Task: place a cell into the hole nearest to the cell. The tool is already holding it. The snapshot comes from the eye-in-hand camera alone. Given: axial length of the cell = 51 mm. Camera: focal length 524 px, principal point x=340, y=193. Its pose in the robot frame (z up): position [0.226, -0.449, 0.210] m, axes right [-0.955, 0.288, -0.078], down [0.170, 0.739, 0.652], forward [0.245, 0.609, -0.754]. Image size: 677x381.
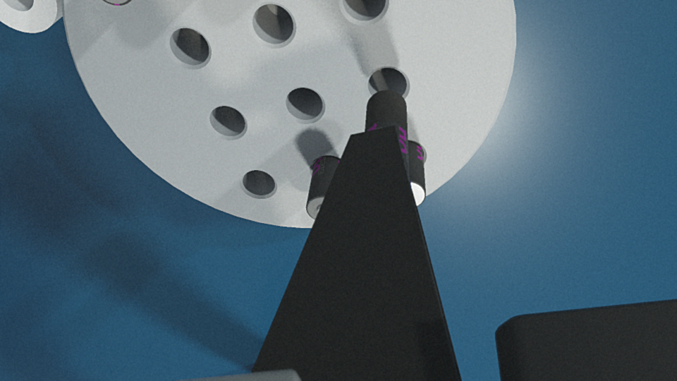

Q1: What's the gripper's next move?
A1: It's lined up and straight, so slide it straight in.

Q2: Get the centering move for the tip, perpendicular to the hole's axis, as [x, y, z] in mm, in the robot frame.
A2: [0.0, 0.0, 0.0]

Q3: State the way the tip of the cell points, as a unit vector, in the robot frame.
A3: [0.00, 0.00, -1.00]

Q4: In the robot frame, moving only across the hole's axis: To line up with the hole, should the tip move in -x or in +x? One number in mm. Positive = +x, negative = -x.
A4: 0.0

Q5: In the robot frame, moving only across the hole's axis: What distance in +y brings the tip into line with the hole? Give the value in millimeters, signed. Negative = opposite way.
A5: 0.0

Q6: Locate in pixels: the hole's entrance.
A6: x=387, y=86

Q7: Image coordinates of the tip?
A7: x=386, y=107

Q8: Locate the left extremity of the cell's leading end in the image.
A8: x=366, y=107

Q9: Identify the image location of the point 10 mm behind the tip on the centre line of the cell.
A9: x=386, y=122

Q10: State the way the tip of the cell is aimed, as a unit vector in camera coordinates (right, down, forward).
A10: [0.08, -0.65, 0.75]

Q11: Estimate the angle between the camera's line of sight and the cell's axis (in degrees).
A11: 31°

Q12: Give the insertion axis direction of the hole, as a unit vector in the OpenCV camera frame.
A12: [0.08, -0.65, 0.75]

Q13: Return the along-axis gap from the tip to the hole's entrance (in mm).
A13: 14.5 mm

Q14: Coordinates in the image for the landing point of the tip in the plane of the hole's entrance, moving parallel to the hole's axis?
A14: x=387, y=86

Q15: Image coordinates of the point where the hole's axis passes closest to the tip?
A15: x=386, y=107
